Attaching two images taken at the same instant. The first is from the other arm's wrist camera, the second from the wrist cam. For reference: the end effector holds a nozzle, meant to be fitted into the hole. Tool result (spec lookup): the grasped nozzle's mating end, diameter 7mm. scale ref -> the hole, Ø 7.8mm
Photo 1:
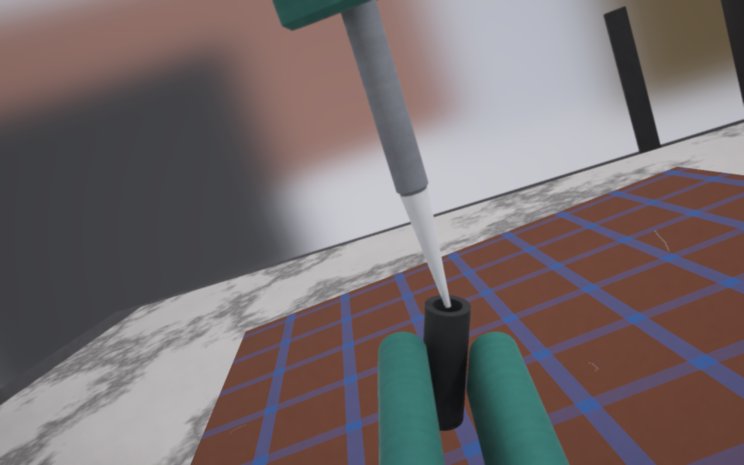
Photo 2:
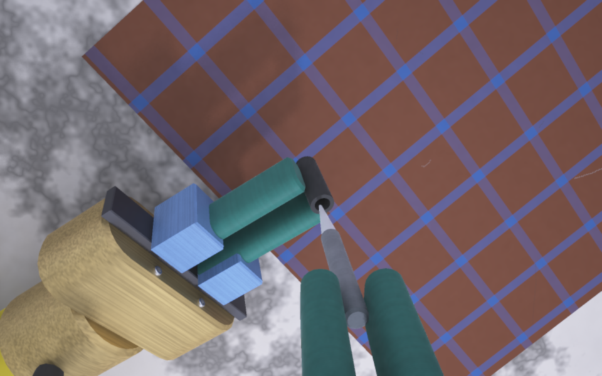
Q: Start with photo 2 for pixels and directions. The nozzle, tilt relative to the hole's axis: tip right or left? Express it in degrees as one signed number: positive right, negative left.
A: 2

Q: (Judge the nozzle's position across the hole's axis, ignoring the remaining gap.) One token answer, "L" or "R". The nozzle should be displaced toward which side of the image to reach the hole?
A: R

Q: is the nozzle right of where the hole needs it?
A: no

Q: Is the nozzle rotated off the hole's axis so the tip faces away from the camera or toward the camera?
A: away

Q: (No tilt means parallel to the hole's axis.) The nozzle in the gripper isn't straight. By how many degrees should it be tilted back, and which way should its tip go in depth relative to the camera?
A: 17°, tip toward the camera
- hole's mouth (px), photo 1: (447, 305)
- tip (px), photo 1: (448, 306)
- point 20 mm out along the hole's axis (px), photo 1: (451, 231)
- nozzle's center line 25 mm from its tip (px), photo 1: (421, 216)
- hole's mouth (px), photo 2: (322, 204)
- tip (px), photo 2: (320, 206)
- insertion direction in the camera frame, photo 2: [-0.23, -0.59, 0.78]
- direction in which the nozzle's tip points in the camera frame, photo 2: [-0.09, -0.36, 0.93]
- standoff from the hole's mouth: 0.3 mm
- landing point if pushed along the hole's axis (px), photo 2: (320, 205)
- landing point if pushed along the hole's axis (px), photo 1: (448, 307)

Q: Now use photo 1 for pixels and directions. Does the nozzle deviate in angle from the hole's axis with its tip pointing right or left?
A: right

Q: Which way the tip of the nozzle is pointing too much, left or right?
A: It points too much to the right.

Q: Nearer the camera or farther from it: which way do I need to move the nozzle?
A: Farther from it.

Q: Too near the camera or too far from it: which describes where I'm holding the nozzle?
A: Too near the camera.
